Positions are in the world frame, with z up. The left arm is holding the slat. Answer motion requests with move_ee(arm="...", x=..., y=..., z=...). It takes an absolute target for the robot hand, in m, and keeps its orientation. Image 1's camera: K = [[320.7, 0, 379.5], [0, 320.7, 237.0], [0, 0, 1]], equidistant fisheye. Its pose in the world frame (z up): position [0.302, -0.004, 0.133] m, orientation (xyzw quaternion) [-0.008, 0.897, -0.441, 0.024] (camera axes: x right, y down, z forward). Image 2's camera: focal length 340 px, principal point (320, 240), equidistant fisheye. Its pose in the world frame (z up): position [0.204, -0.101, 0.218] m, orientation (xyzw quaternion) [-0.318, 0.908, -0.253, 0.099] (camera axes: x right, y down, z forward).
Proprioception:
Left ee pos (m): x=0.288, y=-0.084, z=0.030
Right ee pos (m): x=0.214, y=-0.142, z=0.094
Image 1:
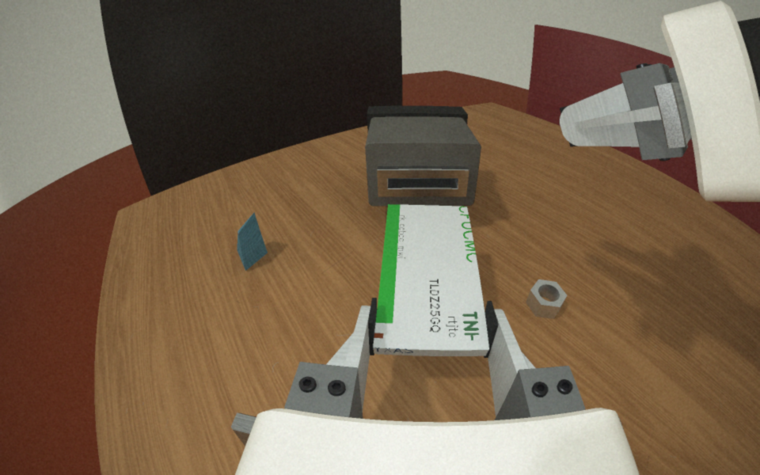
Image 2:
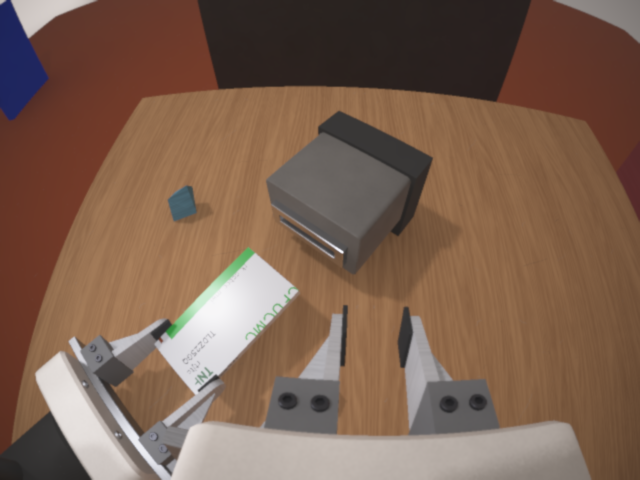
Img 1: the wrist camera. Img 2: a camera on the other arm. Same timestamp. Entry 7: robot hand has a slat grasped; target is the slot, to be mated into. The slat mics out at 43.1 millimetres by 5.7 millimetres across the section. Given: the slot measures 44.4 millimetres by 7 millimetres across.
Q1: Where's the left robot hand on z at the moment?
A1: 0.030

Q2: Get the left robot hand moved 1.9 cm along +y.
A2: move_ee(arm="left", x=0.288, y=-0.065, z=0.030)
